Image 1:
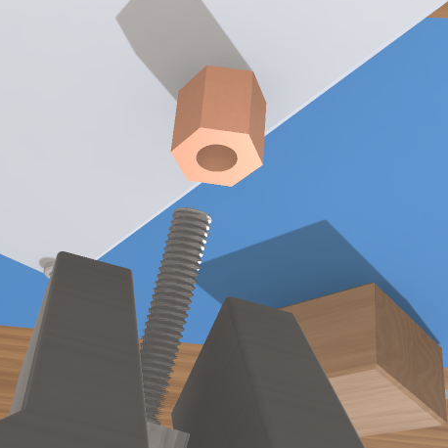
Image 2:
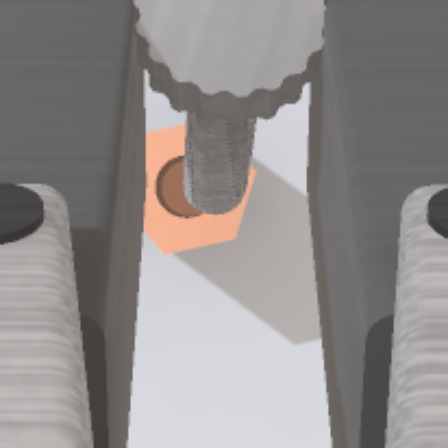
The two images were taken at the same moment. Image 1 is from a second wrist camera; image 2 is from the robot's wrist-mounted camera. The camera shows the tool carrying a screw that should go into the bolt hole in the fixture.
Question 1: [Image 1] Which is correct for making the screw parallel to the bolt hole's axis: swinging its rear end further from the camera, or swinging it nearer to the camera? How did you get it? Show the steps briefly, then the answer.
If it were straight, the screw would be seen about 54° from end-on
It's seen about 73° from end-on
Its rear end leans 73 - 54 = 19° further from the camera, so its tip points nearer to the camera
So: Nearer
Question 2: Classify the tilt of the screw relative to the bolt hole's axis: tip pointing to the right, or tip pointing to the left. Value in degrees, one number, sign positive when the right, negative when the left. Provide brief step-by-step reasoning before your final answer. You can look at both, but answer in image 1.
Tip at x=193, y=214
20 mm back along its center line: x=152, y=372
If it were straight, that would be at x=177, y=361
The difference has a component of 25.4 px to the left
At about 8.78 px/mm, that's 25.4 / 8.78 = 2.9 mm
Its rear end leans asin(2.9 / 20) = 8° that way, so its tip points to the right
So: 8
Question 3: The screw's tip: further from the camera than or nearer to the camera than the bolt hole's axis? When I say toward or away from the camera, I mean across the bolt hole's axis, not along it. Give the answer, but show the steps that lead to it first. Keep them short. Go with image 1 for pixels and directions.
Tip at x=193, y=214, bolt hole at x=216, y=158
Gap along the axis ≈ 9.7 mm
Pushed straight in, it lands at x=199, y=153
Its miss has a component of 4.2 px nearer to the camera
Scale that way ≈ 5.25 px/mm
Offset = 4.2 / 5.25 = 0.8 mm
So: Nearer
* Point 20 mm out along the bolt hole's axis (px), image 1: x=204, y=291
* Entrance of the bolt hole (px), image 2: x=186, y=186
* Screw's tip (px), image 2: x=214, y=186
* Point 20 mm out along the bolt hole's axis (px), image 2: x=182, y=185
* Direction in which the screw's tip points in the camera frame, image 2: [-0.05, 0.40, 0.91]
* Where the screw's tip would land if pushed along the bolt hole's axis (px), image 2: x=214, y=187
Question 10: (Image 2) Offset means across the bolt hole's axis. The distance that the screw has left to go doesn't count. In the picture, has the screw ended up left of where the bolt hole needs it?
No
